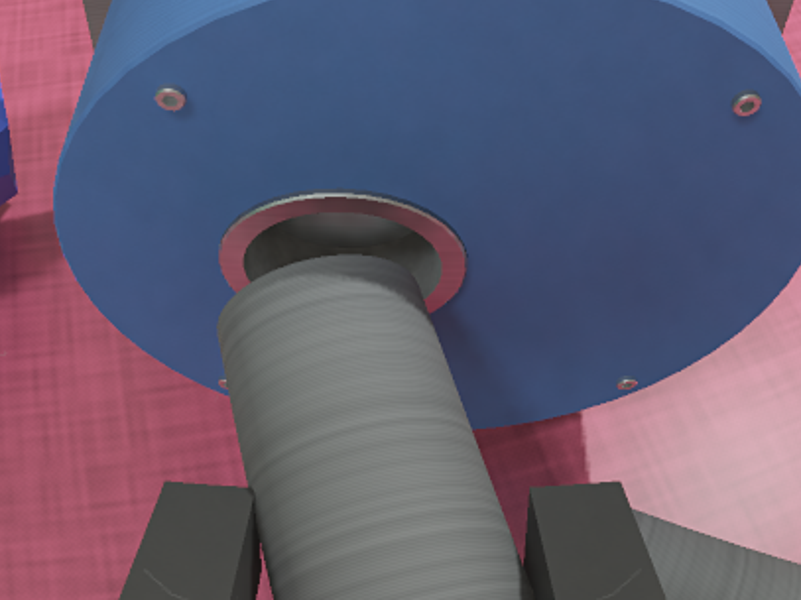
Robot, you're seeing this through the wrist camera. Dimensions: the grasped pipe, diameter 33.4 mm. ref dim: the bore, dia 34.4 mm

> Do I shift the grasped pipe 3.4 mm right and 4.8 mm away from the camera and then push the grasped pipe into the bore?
No. Tilt the grasped pipe's back end 15 degrees left, pivoting on its tip. Then make that move, and slide it straight in.
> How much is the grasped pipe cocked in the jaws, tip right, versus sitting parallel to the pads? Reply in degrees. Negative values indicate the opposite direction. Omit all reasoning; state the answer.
-15
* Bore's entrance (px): (342, 270)
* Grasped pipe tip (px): (319, 316)
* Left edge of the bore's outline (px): (243, 264)
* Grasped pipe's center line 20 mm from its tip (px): (349, 422)
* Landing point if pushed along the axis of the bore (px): (323, 254)
